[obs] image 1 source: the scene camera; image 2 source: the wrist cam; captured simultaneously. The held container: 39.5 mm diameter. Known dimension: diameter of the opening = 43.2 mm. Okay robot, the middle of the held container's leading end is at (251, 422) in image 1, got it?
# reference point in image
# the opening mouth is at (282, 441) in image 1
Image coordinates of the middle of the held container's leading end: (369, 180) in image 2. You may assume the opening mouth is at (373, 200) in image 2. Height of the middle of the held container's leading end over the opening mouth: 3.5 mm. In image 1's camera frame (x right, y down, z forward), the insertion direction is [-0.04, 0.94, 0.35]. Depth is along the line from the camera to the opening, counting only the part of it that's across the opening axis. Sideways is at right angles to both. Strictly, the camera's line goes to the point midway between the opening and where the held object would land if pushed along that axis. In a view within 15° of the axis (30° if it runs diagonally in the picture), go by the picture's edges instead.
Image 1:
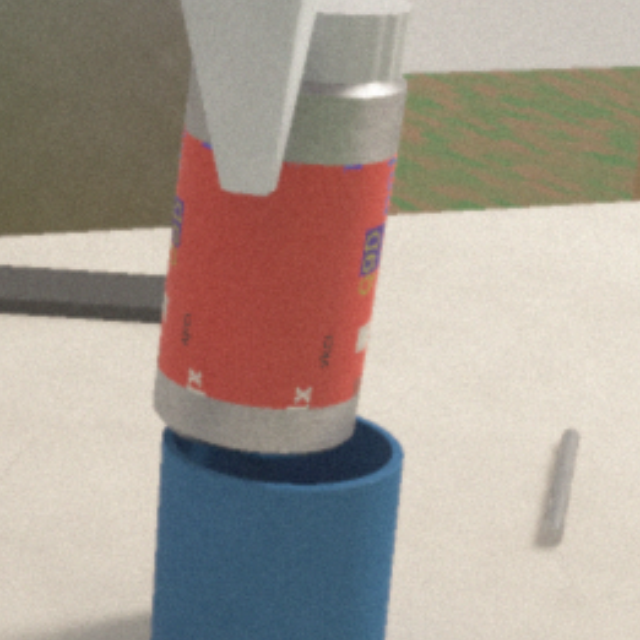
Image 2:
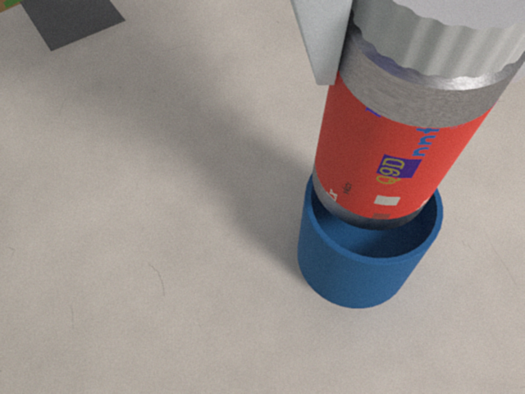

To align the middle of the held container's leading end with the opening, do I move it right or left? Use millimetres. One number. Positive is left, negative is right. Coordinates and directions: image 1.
-6.2

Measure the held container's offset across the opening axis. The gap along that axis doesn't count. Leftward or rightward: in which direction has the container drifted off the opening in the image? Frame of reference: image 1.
Leftward

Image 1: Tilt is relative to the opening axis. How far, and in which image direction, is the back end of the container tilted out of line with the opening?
3° to the right

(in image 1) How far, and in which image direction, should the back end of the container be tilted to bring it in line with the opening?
3° to the left
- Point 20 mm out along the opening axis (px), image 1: (289, 345)
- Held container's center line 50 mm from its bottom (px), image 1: (285, 174)
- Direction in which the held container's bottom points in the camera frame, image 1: [-0.09, 0.93, 0.36]
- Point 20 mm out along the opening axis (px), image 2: (386, 167)
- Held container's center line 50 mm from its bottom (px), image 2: (410, 80)
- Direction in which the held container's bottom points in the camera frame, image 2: [-0.01, 0.47, 0.88]
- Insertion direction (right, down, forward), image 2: [0.01, 0.52, 0.86]
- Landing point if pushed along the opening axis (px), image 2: (367, 185)
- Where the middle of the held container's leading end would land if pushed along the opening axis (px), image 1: (250, 439)

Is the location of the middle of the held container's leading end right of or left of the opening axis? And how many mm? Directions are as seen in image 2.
Left, 3.8 mm

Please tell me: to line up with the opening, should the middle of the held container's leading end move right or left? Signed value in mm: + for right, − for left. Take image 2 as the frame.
+3.8

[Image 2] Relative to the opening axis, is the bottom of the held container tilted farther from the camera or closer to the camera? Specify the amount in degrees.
Farther, 3°

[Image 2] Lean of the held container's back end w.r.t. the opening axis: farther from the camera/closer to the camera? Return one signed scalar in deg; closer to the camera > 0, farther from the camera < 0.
+3
